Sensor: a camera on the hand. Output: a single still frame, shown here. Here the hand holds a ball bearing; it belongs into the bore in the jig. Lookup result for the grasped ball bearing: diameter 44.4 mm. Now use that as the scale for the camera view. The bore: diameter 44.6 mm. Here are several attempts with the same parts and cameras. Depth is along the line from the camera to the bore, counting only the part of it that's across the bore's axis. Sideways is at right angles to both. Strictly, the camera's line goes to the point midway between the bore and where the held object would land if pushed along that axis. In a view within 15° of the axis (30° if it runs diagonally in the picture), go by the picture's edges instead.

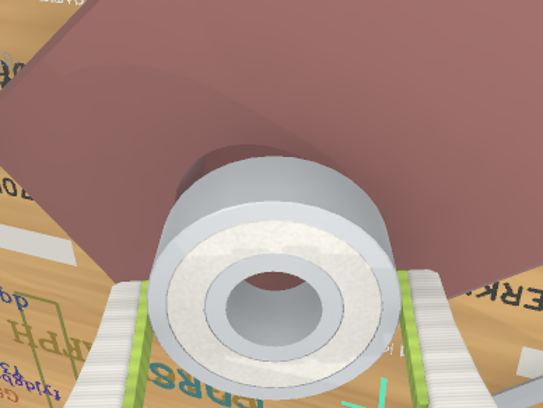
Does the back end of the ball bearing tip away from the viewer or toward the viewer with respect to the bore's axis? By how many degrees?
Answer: Toward, 12°
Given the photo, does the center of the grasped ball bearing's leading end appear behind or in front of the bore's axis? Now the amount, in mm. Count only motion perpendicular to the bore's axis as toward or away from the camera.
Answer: In front, 5.4 mm
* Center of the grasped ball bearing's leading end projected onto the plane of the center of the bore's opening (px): [291, 225]
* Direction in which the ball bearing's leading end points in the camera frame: [0.01, -0.46, 0.89]

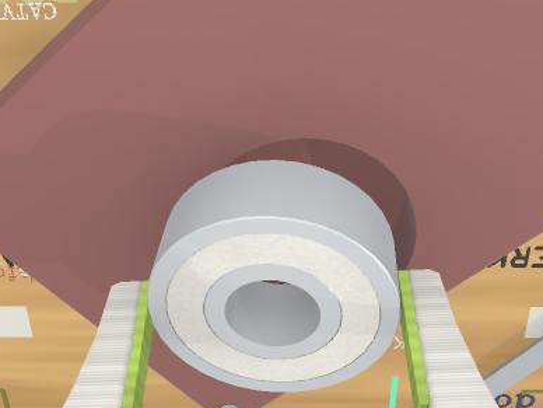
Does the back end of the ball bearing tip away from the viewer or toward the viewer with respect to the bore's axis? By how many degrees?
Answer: Away, 7°
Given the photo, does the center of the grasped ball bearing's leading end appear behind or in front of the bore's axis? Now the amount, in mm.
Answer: Behind, 0.1 mm
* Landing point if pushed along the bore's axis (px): [278, 239]
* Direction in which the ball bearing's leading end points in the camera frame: [0.07, -0.56, 0.82]

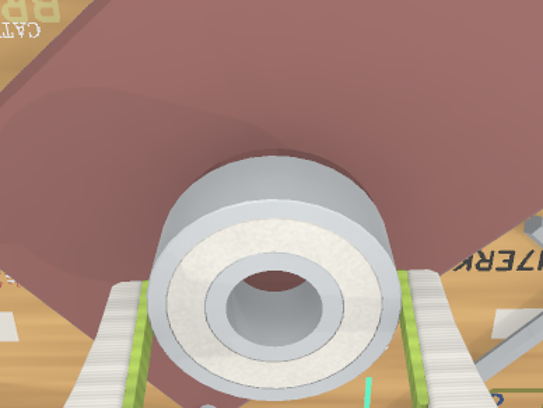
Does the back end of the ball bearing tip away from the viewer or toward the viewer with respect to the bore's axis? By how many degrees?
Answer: 0°
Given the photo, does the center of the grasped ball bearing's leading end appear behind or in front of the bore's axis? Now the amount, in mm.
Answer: In front, 3.8 mm
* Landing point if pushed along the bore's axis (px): [274, 227]
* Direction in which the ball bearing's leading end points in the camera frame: [-0.01, -0.44, 0.90]

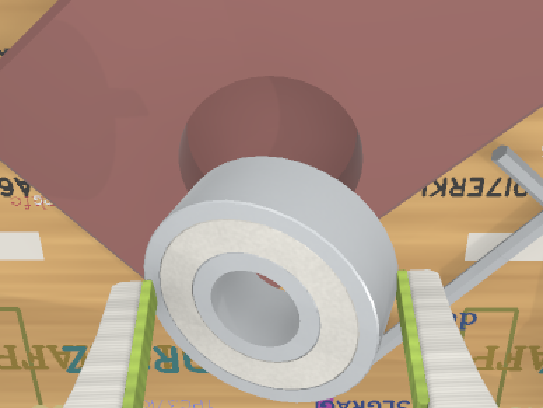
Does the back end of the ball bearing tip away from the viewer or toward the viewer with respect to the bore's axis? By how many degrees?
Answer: Away, 2°
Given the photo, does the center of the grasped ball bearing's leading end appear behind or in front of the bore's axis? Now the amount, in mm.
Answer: Behind, 0.7 mm
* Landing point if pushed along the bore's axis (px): [284, 165]
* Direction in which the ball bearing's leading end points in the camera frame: [0.35, -0.46, 0.82]

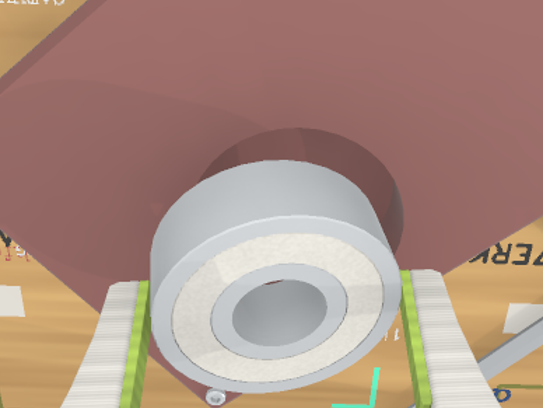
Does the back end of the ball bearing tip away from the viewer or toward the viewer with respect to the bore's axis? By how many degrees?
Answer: Away, 8°
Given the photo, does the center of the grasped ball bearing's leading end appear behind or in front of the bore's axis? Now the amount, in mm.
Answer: In front, 0.3 mm
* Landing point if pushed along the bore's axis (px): [268, 223]
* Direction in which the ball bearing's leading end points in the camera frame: [-0.16, -0.56, 0.81]

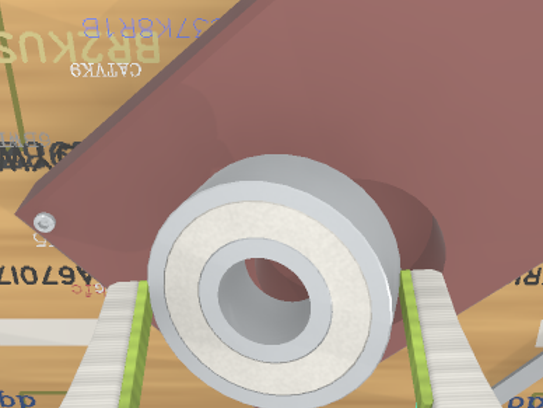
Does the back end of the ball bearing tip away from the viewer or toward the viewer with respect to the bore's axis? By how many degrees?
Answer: Toward, 11°
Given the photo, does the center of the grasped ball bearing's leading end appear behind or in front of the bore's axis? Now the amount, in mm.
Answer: In front, 16.9 mm
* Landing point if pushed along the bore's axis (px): [285, 204]
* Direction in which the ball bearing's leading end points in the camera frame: [0.26, -0.28, 0.92]

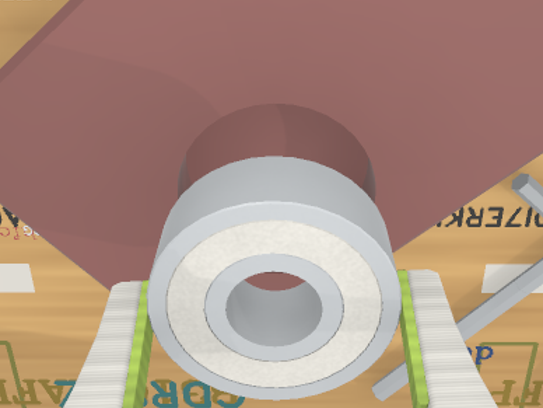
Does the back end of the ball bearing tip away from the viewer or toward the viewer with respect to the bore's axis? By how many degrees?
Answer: 0°
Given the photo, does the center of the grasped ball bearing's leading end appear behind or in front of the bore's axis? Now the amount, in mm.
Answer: 0.0 mm
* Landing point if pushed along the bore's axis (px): [276, 194]
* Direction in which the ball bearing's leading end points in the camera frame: [0.01, -0.46, 0.89]

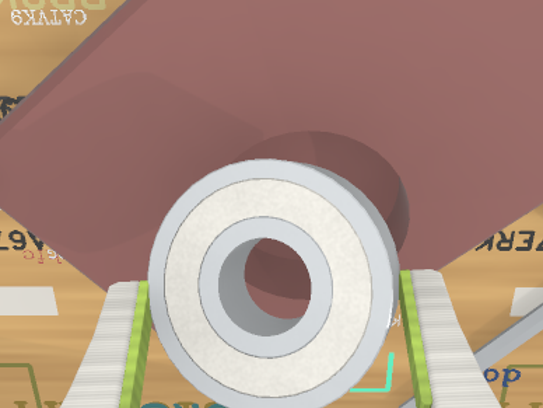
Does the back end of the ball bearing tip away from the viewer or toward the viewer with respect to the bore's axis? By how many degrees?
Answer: Toward, 31°
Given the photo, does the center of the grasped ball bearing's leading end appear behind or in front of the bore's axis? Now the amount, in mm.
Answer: In front, 0.6 mm
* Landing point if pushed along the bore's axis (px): [285, 219]
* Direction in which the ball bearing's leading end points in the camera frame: [0.25, 0.06, 0.97]
